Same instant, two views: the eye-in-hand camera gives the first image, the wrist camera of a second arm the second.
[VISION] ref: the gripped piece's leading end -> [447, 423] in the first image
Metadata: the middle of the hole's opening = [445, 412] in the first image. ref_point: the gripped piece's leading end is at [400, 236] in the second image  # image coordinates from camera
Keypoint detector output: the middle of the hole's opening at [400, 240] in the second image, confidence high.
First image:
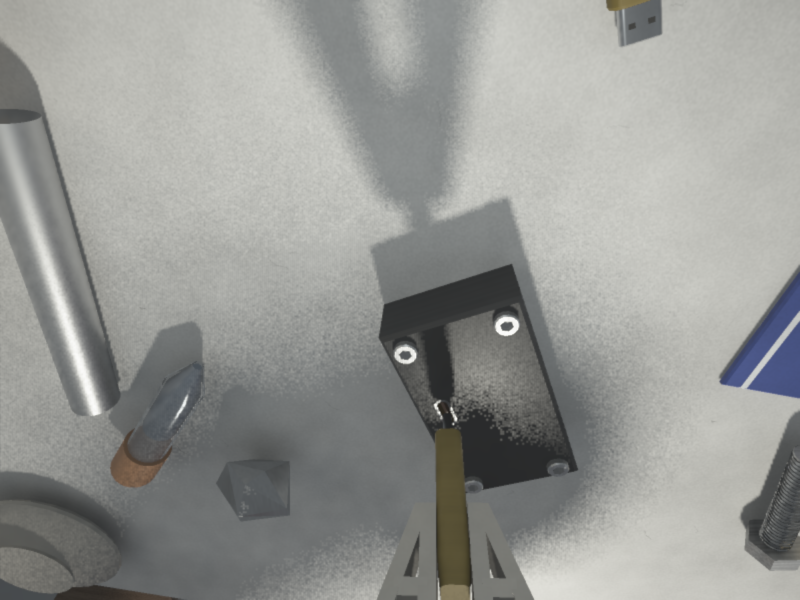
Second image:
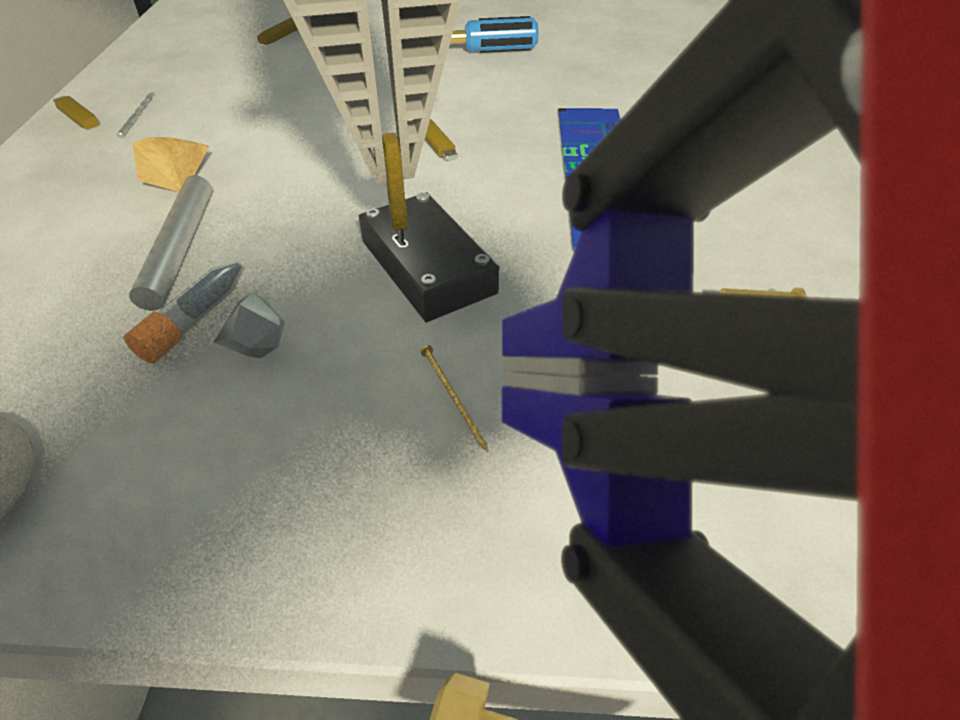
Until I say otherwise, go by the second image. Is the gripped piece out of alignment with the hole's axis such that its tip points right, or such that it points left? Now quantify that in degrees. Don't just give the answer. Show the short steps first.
Tip at [400, 236]
30 mm back along its center line: [394, 176]
If it were straight, that would be at [394, 178]
The difference has a component of 0.4 px right
At about 2.39 px/mm, that's 0.4 / 2.39 = 0.2 mm
Its rear end leans asin(0.2 / 30) = 0° that way
Answer: 0°
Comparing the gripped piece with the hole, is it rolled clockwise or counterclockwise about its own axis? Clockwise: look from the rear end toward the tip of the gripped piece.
Clockwise
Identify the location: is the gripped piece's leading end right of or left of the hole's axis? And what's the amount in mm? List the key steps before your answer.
Tip at [400, 236], hole at [400, 240]
Gap along the axis ≈ 3.0 mm
Pushed straight in, it lands at [401, 242]
Its miss has a component of 0.9 px right
Scale that way ≈ 2.2 px/mm
Offset = 0.9 / 2.2 = 0.4 mm
Answer: 0.4 mm right
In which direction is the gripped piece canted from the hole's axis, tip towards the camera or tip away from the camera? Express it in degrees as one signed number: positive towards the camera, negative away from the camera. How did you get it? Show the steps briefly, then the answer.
If it were straight, the gripped piece would be seen about 54° from end-on
It's seen about 56° from end-on
Its rear end leans 56 - 54 = 2° away from the camera, so its tip points towards the camera
Answer: 2
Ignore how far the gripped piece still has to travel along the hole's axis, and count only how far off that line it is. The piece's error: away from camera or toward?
Toward the camera.
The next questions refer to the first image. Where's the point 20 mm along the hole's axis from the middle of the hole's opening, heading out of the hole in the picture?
[447, 471]
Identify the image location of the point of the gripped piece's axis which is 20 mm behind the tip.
[450, 482]
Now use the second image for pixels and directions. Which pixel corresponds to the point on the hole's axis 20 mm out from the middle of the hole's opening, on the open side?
[395, 203]
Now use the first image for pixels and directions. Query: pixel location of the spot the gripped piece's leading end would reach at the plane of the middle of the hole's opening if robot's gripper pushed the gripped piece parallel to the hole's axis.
[447, 415]
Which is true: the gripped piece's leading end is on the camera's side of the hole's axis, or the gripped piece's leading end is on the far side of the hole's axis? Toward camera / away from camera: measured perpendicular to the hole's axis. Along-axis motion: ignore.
Far side
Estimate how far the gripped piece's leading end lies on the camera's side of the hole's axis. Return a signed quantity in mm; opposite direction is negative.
-1.1
